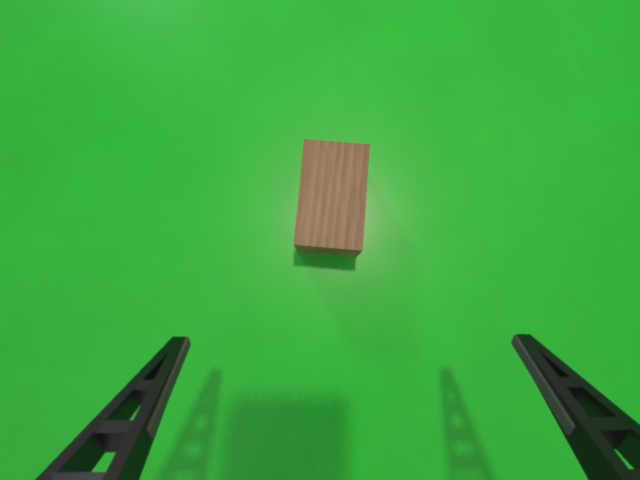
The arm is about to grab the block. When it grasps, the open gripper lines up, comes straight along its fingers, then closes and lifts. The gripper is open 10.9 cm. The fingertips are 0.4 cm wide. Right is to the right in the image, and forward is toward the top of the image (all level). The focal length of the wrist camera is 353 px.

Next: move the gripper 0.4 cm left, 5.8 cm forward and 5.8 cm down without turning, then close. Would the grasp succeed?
Yes.

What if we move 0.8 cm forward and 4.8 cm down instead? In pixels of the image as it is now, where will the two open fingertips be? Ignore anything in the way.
[227, 311] and [456, 310]

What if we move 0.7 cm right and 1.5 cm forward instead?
[213, 296] and [529, 294]

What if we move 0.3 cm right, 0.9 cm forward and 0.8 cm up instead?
[190, 315] and [532, 313]

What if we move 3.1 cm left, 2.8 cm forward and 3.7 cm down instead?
[155, 267] and [394, 265]

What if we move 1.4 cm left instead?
[150, 340] and [472, 338]

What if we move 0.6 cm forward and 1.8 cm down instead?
[208, 319] and [485, 317]

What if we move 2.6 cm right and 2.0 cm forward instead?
[268, 281] and [583, 279]
